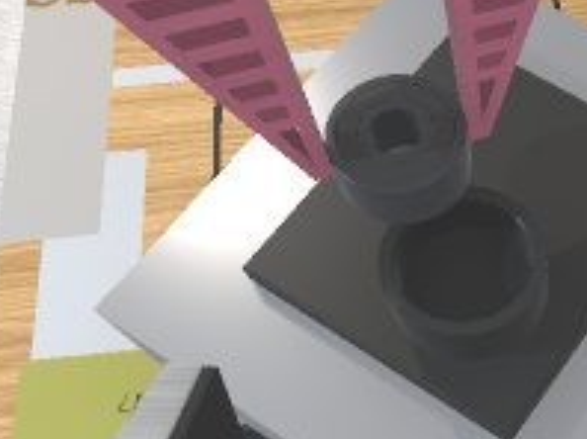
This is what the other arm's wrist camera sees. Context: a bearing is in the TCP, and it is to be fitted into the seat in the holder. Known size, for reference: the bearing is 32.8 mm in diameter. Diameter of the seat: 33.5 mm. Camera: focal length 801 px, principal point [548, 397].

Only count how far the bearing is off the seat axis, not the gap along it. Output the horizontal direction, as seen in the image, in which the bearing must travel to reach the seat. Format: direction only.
right
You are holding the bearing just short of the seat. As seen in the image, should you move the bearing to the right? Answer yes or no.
Yes
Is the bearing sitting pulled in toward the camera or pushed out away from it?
Pushed out away from the camera, 25.5 mm.
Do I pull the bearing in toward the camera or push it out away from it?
Pull it in toward the camera, 25.5 mm.
